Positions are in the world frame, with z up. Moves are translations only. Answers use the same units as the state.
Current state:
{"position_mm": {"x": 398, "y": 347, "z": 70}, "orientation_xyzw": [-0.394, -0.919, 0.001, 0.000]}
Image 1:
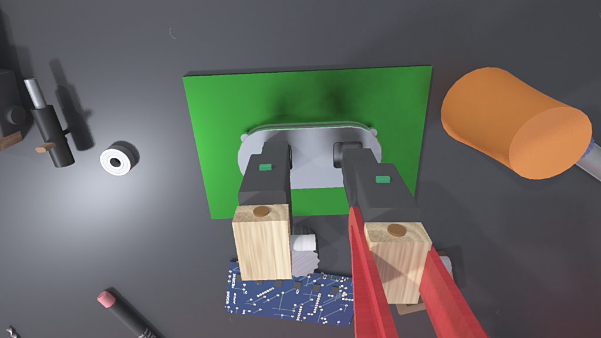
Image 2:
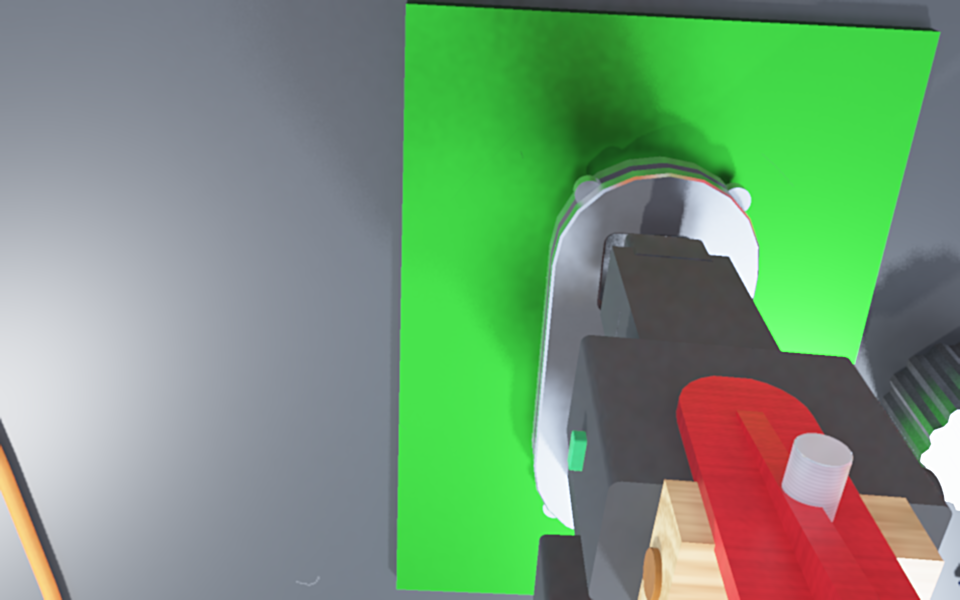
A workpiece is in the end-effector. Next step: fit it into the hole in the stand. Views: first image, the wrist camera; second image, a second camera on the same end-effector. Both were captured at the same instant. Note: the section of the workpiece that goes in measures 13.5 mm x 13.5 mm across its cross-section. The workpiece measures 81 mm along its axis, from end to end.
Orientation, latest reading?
[-0.394, -0.919, 0.001, 0.000]
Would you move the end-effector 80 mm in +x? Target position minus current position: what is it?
{"x": 80, "y": 0, "z": 0}
